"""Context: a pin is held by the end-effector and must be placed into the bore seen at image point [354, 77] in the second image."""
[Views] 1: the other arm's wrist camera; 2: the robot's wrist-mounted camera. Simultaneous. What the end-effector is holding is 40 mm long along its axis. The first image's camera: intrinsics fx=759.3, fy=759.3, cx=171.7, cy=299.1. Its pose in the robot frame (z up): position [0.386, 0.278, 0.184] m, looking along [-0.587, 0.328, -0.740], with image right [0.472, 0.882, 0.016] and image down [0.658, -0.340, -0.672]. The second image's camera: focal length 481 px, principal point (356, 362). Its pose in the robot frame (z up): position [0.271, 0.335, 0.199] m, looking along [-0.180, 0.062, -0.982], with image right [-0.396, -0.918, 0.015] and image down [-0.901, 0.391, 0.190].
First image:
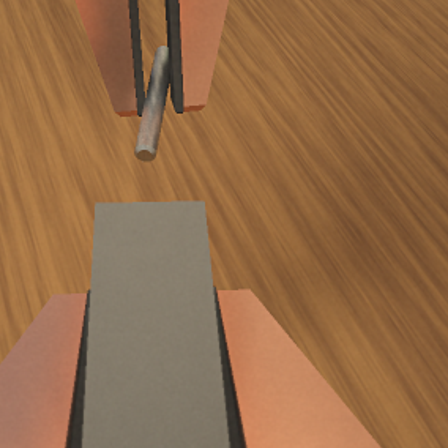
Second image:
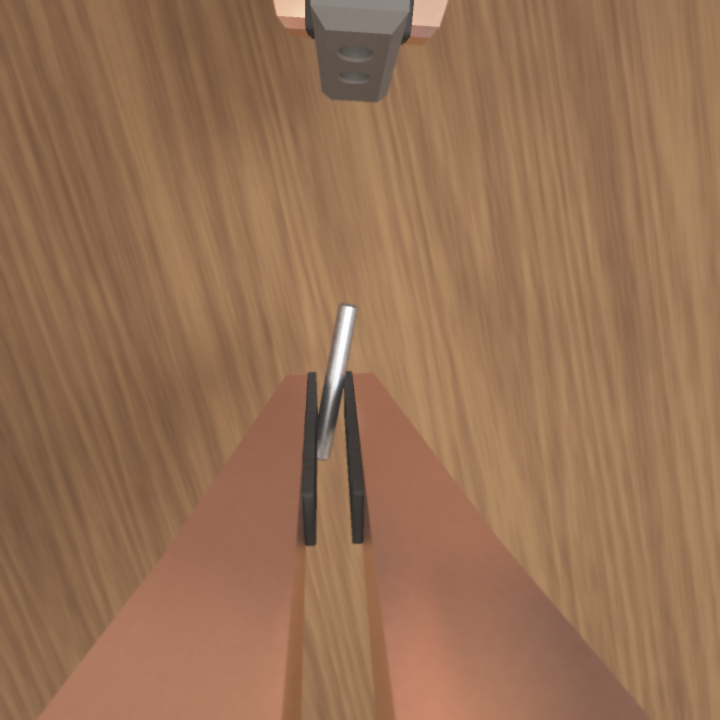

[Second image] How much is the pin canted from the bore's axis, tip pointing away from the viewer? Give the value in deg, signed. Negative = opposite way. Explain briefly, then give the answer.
If it were straight, the pin would be seen about 95° from end-on
It's seen about 90° from end-on
Its tail end leans 95 - 90 = 5° toward the viewer, so its tip points away from the viewer
=> +5
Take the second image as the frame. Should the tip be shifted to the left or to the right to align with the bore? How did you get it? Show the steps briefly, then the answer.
Tip at (348, 303), bore at (354, 77)
Gap along the axis ≈ 48.3 mm
Pushed straight in, it lands at (359, 85)
Its miss has a component of 5.3 px to the right
Scale that way ≈ 4.6 px/mm
Offset = 5.3 / 4.6 = 1.2 mm
=> Left
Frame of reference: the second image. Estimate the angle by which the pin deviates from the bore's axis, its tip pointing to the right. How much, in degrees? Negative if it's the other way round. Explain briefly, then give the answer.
Tip at (348, 303)
30 mm back along its center line: (326, 422)
If it were straight, that would be at (343, 420)
The difference has a component of 16.5 px to the left
At about 3.95 px/mm, that's 16.5 / 3.95 = 4.2 mm
Its tail end leans asin(4.2 / 30) = 8° that way, so its tip points to the right
=> +8
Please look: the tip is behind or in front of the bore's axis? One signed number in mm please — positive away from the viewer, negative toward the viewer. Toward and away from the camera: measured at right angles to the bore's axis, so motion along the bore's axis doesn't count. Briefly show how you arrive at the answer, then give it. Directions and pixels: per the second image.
The second image: tip at (348, 303), bore at (354, 77)
The first image: tip at (144, 155), bore at (154, 300)
Let g be the gap along the axis, d the offset away from the second image's camera, and s the offset to the right in the second image
s ≈ 1.2 mm
In the second image it looks 47.2 mm out along the axis: 0.95 g + 0.31 d = 47.2
In the first image it looks 32.1 mm out along the axis: 0.73 g - 0.69 d + 0.01 s = 32.1
Solving: g = 48.2 mm, d = 4.5 mm
=> +4.5
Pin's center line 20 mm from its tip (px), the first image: (155, 100)
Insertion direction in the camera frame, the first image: [0.04, 0.72, -0.69]
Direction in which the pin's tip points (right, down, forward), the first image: [-0.11, 0.78, -0.62]
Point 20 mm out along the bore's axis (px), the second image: (349, 177)
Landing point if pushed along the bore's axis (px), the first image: (147, 317)
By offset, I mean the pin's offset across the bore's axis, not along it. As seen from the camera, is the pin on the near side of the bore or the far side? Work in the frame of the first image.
far
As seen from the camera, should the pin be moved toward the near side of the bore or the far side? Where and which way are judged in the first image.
near
